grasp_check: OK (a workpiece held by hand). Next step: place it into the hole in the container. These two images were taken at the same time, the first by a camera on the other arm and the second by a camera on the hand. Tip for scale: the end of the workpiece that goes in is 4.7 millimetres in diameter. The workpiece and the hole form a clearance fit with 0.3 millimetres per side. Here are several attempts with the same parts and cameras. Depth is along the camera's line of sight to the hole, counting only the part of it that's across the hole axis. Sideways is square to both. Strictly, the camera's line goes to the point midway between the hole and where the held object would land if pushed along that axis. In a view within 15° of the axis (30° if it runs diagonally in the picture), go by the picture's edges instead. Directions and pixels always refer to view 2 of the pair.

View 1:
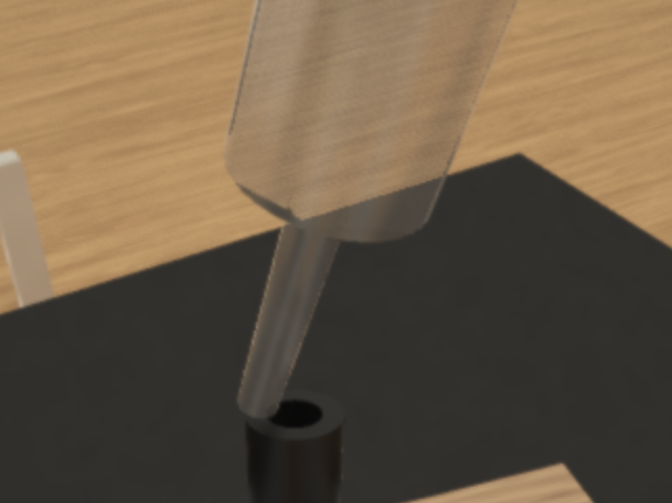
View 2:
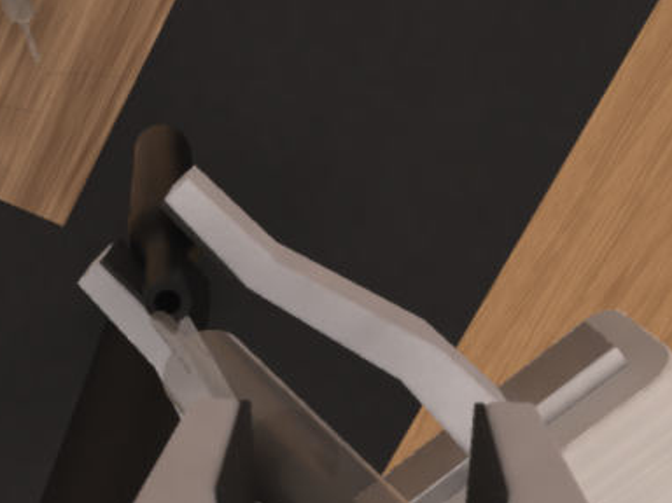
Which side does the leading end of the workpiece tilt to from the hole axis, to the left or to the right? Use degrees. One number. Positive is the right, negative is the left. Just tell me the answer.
-20
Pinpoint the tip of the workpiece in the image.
[159, 319]
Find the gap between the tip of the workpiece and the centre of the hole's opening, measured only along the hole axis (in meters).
0.0016

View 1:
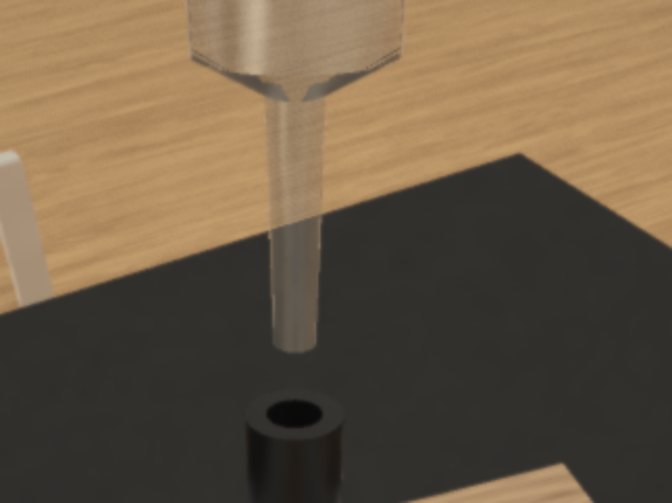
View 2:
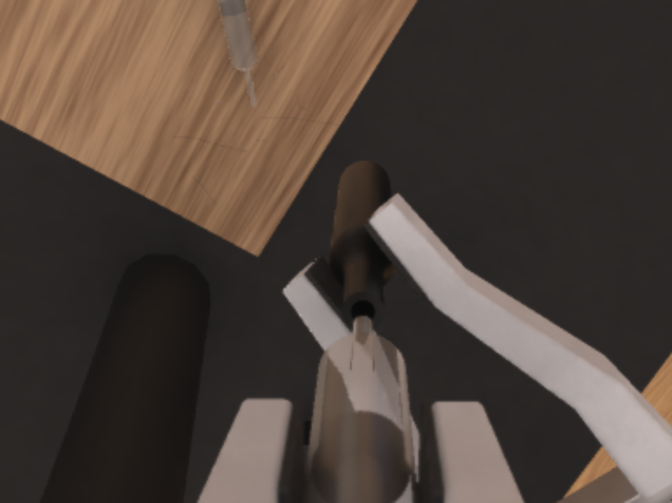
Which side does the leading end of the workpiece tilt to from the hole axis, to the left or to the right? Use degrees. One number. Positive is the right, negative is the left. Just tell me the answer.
0
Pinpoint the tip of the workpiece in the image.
[362, 324]
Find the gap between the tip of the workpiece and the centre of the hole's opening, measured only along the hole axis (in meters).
0.0073

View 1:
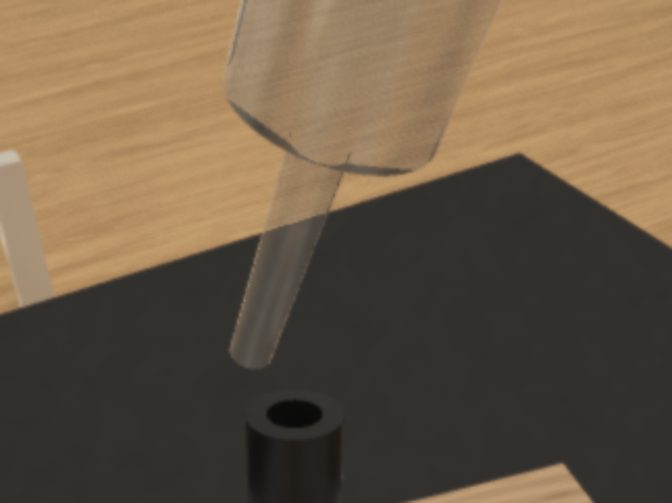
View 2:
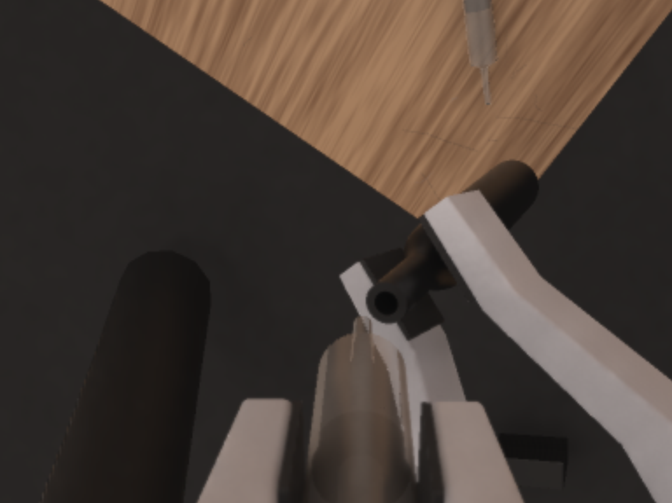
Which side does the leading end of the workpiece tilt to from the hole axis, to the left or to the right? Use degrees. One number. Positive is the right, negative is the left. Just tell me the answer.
-21
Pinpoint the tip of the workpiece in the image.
[362, 324]
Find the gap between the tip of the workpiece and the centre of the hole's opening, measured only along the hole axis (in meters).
0.0064

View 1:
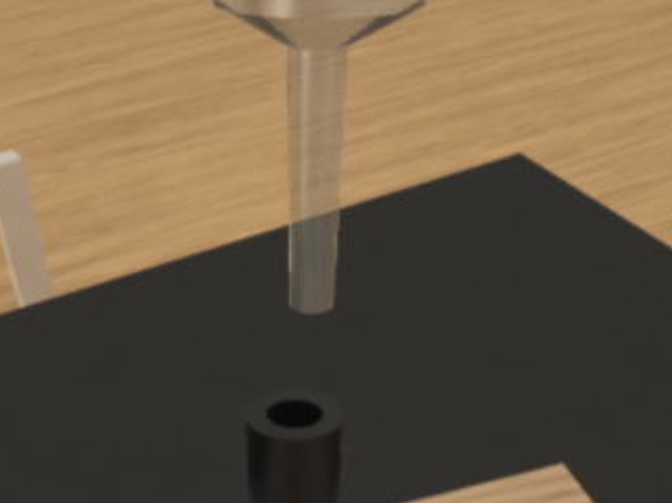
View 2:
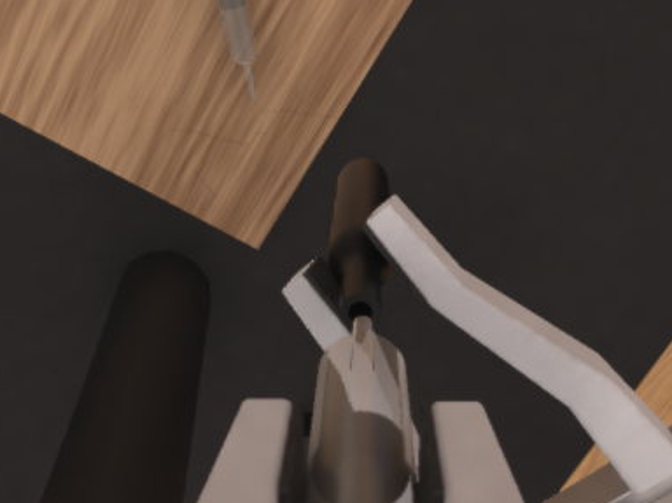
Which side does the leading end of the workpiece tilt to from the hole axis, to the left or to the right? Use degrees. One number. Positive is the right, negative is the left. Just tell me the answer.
0
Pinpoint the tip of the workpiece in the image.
[362, 324]
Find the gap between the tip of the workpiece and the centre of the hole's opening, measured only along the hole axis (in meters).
0.0105

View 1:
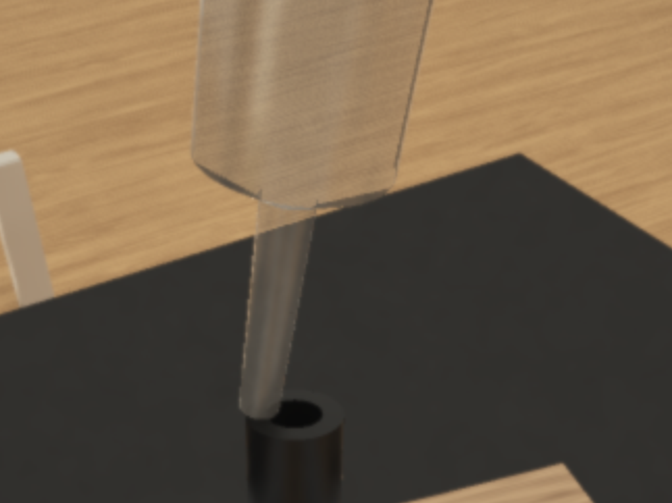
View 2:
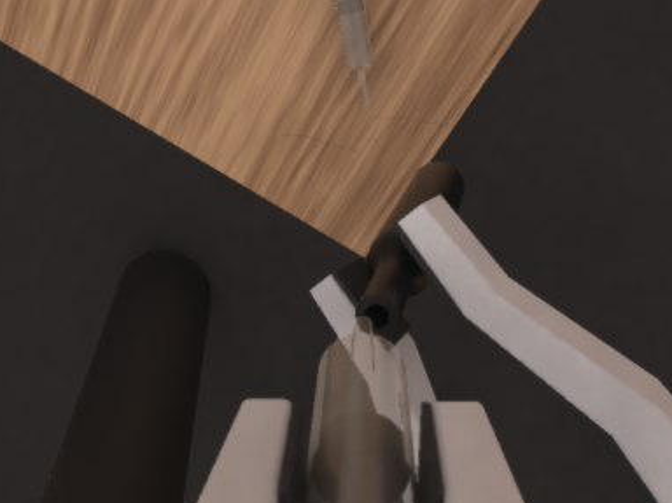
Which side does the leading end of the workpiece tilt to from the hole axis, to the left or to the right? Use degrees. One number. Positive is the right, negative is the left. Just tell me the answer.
-10
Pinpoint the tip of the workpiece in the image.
[362, 324]
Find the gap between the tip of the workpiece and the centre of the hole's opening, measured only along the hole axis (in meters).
0.0005
